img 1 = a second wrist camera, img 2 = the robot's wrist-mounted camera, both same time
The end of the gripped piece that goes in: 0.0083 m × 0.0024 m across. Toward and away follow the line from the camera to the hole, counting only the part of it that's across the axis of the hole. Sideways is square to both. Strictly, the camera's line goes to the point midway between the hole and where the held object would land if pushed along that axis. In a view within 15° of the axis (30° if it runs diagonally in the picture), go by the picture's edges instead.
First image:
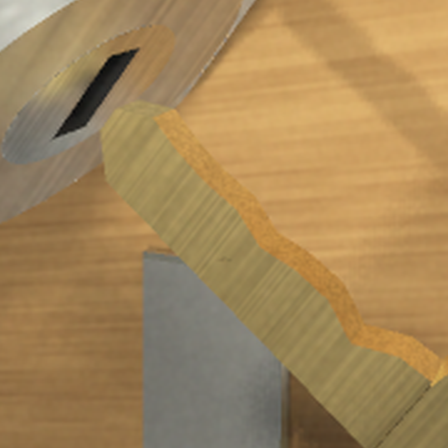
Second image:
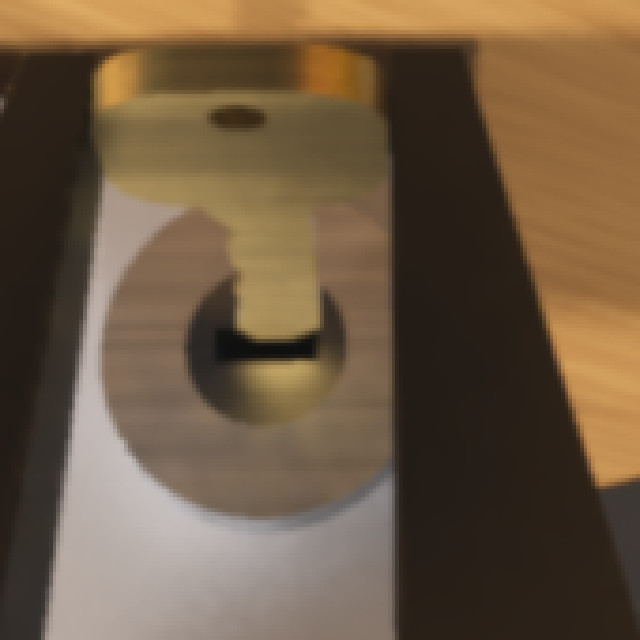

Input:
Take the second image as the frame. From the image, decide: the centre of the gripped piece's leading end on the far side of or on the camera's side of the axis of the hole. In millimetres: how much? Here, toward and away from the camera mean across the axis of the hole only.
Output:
Far side, 0.8 mm

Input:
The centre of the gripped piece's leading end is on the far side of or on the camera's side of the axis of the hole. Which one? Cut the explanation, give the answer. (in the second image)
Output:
Far side

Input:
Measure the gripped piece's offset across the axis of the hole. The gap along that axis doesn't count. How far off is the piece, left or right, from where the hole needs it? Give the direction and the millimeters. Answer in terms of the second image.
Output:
1.0 mm right

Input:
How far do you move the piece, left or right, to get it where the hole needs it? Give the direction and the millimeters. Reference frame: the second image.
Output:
1.0 mm left
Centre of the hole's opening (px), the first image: (96, 92)
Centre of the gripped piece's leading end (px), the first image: (119, 114)
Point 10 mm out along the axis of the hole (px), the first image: (180, 175)
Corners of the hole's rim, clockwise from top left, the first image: (109, 55), (140, 46), (85, 126), (51, 139)
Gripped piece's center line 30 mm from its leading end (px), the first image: (382, 379)
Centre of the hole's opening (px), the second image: (266, 344)
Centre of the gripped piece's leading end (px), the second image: (274, 325)
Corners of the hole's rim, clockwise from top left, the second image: (215, 327), (317, 325), (317, 362), (214, 364)
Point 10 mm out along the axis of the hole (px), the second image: (258, 308)
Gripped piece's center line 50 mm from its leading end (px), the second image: (237, 84)
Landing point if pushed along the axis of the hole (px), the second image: (275, 333)
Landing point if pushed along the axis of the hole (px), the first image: (101, 96)

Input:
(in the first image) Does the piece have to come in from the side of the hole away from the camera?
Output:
Yes
